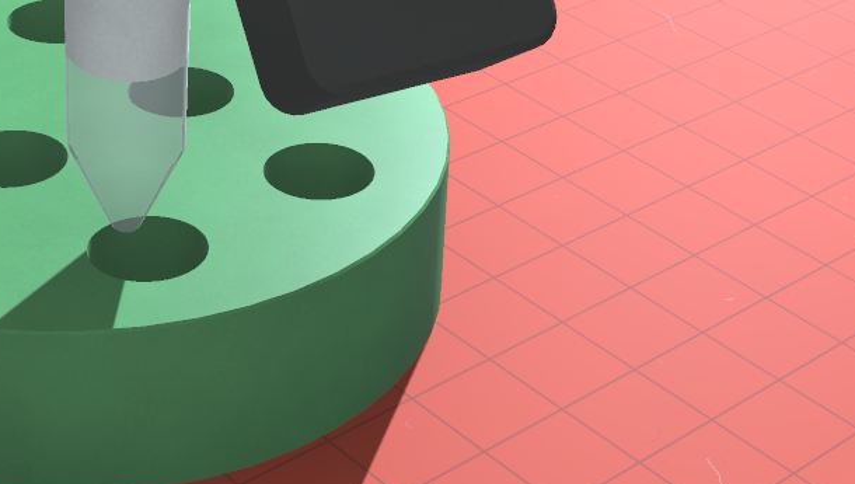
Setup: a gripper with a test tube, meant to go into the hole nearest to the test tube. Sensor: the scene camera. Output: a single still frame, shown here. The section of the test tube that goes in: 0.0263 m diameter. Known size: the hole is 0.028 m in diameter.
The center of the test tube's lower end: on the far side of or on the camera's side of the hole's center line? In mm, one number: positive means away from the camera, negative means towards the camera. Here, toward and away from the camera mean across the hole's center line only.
8.4

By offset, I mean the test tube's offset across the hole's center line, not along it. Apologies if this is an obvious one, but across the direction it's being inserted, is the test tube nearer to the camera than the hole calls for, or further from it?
further

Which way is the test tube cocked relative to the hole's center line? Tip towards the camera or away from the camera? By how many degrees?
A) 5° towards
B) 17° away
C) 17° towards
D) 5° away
D

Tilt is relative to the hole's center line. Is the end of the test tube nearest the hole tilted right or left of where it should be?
left

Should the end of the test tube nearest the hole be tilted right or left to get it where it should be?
right

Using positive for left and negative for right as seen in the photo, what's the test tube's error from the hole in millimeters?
+4.7 mm

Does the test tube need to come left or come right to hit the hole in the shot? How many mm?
Right, 4.7 mm

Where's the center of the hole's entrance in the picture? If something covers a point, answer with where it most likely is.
(148, 248)

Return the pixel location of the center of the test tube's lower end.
(126, 223)

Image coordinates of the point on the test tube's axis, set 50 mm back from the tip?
(127, 42)

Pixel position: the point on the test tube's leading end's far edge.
(125, 215)

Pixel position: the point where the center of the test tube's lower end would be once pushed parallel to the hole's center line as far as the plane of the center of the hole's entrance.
(126, 229)

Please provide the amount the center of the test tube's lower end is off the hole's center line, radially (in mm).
9.6 mm
